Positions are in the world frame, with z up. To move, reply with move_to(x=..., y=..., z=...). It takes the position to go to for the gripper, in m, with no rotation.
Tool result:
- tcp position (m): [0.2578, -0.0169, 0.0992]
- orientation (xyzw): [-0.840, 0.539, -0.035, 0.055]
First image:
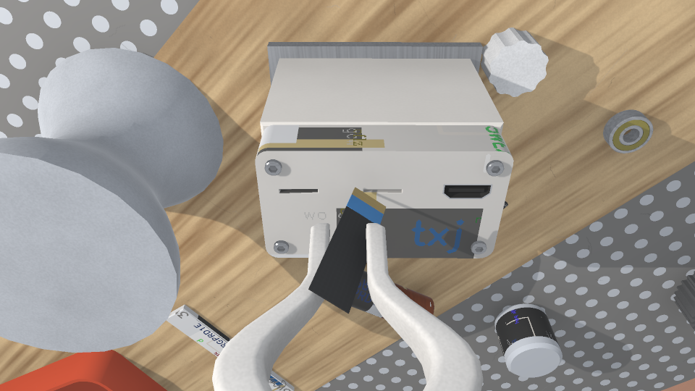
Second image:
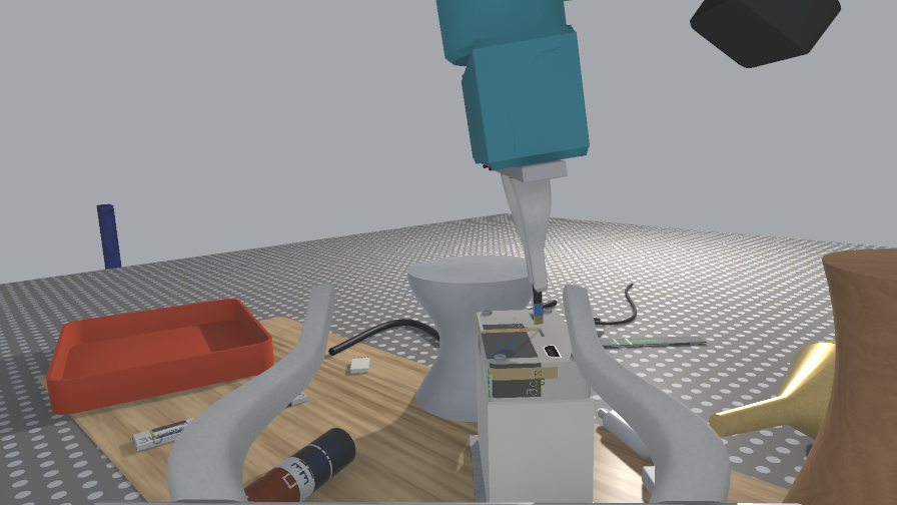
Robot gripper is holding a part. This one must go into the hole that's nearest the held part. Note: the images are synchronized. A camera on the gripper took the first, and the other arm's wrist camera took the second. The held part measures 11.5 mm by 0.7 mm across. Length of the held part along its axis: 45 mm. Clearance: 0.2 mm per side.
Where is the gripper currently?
[0.2578, -0.0169, 0.0992]
